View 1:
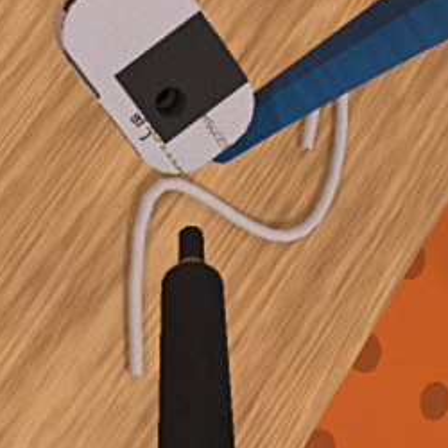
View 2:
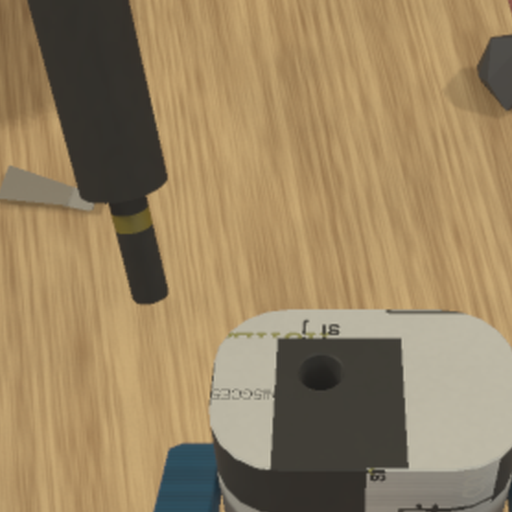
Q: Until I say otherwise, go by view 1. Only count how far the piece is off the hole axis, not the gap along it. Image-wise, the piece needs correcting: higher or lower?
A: Higher
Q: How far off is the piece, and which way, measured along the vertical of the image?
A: 21.7 mm toward the bottom
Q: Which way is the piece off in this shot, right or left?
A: It's off to the right.
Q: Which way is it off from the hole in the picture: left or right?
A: Right
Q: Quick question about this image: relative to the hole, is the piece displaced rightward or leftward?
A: It's displaced rightward.
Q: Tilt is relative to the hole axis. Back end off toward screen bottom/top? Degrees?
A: Toward screen bottom, 16°
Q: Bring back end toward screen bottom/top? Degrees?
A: Toward screen top, 16°
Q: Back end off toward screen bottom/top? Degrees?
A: Toward screen bottom, 16°
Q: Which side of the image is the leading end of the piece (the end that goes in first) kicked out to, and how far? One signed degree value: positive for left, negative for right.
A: -11°
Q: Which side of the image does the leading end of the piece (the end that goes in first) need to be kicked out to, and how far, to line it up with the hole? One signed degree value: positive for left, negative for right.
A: 11°
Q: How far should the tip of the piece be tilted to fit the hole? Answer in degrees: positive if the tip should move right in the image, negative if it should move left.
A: -11°
